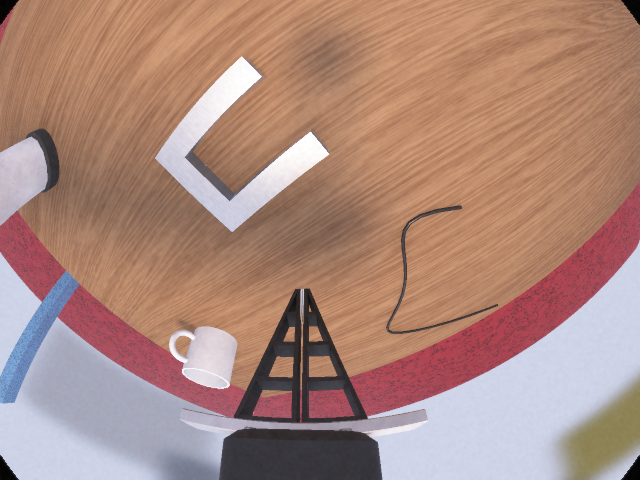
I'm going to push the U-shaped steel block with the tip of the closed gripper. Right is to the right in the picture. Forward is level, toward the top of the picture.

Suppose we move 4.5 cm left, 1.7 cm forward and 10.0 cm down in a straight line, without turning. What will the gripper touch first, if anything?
The U-shaped steel block
